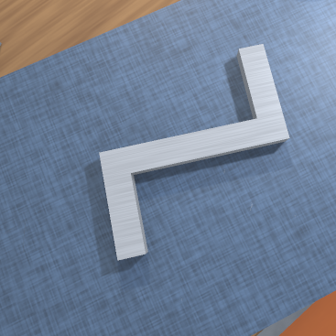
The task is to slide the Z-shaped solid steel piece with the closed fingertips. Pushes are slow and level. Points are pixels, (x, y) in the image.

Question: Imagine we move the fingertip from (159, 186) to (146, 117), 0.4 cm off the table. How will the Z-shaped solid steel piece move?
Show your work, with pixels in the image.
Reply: In the image, it goes mostly up.
The center of mass is at (194, 146).
The push's line passes left of the center of mass.
Pushing up, left of the center of mass, turns it clockwise.
Answer: It slides, and turns clockwise by about 30° (seen from above).
